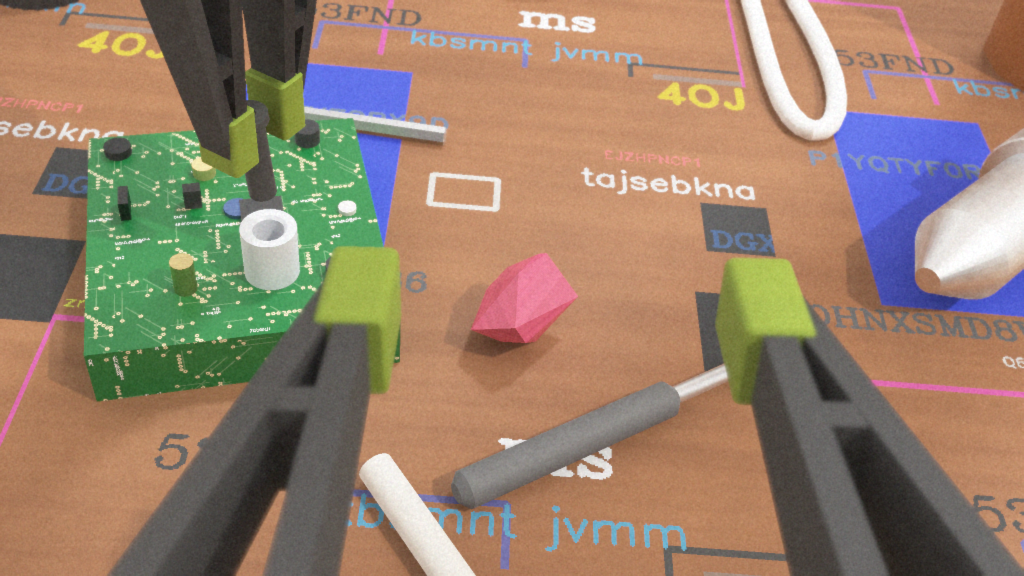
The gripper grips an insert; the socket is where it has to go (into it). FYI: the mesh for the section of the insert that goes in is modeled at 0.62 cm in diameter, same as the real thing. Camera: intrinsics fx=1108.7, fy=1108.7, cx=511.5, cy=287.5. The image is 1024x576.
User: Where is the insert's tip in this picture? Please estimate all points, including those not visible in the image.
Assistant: (262, 191)
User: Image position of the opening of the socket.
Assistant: (268, 227)
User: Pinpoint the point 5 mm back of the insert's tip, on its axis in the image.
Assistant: (259, 175)
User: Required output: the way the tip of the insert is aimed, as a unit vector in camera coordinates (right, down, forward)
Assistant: [-0.04, 0.64, 0.77]
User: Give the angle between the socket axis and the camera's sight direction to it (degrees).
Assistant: 48 degrees
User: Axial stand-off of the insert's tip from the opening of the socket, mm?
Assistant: 8 mm
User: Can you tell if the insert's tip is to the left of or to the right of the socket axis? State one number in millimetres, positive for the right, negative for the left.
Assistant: 0
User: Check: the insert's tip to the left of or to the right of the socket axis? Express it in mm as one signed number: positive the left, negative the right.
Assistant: 0
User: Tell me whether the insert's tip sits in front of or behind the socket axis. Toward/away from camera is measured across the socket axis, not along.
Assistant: behind
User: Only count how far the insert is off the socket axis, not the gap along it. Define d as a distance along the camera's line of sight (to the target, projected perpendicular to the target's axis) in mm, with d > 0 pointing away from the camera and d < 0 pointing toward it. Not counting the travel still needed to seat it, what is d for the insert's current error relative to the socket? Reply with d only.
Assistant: 3
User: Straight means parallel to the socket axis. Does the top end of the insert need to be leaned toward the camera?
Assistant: No
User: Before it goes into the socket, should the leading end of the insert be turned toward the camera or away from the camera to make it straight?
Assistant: toward
